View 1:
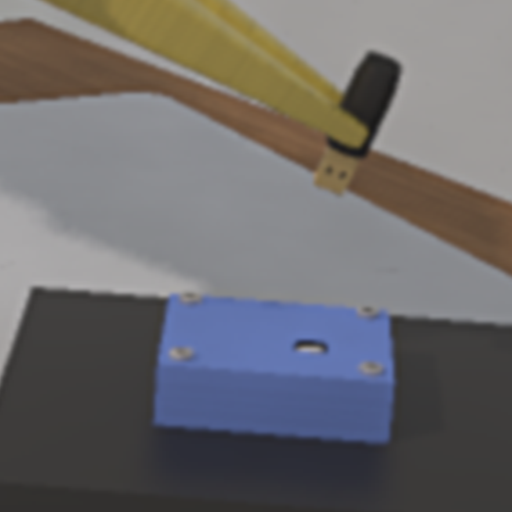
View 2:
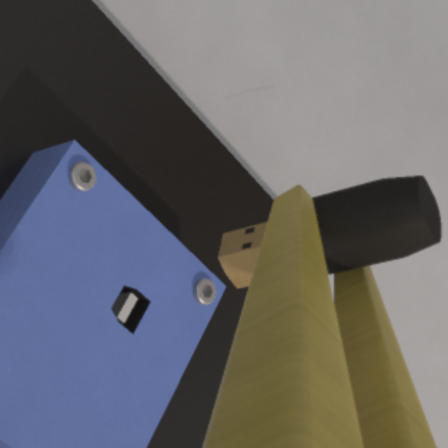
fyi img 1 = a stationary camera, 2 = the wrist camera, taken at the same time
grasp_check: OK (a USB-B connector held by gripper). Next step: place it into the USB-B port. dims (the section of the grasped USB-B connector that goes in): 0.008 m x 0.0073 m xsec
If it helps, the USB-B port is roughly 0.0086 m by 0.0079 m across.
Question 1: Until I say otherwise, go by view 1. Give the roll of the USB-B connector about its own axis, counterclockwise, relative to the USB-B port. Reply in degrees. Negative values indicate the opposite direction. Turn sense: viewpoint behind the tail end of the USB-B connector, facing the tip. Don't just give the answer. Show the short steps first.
Across its tip, its midline runs from (313, 179) to (342, 190)
Matched to the USB-B port, that would run from (313, 179) to (342, 190)
So it's rolled about 0°
=> 0
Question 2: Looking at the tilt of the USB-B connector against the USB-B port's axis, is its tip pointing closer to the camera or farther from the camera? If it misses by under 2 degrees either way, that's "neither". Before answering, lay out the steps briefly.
If it were straight, the USB-B connector would be seen about 73° from end-on
It's seen about 65° from end-on
Its tail end leans 73 - 65 = 8° closer to the camera, so its tip points farther from the camera
=> farther
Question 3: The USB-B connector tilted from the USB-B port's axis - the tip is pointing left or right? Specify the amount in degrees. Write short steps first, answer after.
Tip at (327, 184)
30 mm back along its center line: (373, 85)
If it were straight, that would be at (338, 70)
The difference has a component of 36.7 px right
At about 4.05 px/mm, that's 36.7 / 4.05 = 9.1 mm
Its tail end leans asin(9.1 / 30) = 18° that way, so its tip points left
=> 18 degrees left
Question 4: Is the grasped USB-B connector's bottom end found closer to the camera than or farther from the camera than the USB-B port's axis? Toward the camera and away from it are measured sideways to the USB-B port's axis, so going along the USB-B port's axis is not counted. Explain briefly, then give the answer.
View 1: tip at (327, 184), USB-B port at (311, 346)
View 2: tip at (229, 258), USB-B port at (130, 307)
Let g be the gap along the axis, d the offset away from view 1's camera, and s the offset to the right in view 1
s ≈ 0.6 mm
In view 1 it looks 41.0 mm out along the axis: 0.93 g + 0.36 d = 41.0
In view 2 it looks 17.8 mm out along the axis: 0.6 g - 0.61 d + 0.51 s = 17.8
Solving: g = 40.0 mm, d = 10.6 mm
=> farther
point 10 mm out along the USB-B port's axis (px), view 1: (314, 309)
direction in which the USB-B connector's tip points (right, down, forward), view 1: [-0.36, 0.83, 0.43]
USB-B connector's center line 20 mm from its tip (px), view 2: (333, 233)
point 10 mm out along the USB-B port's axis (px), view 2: (159, 305)
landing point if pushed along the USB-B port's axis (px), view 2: (97, 274)
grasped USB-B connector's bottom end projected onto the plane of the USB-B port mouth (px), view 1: (314, 331)
